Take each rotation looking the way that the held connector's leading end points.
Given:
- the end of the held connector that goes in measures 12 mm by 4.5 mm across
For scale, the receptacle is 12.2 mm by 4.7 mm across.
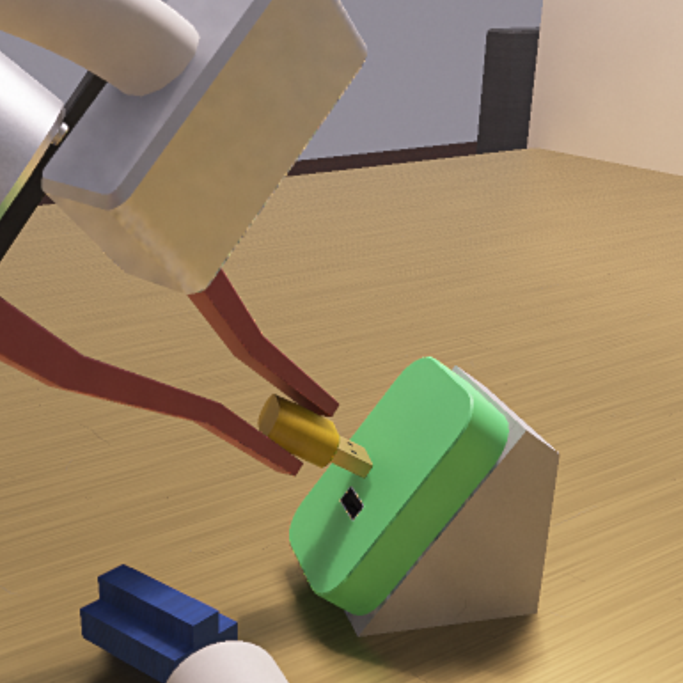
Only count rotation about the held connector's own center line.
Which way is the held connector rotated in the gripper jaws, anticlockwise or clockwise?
Clockwise

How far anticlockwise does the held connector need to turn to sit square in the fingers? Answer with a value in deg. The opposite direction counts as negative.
+25
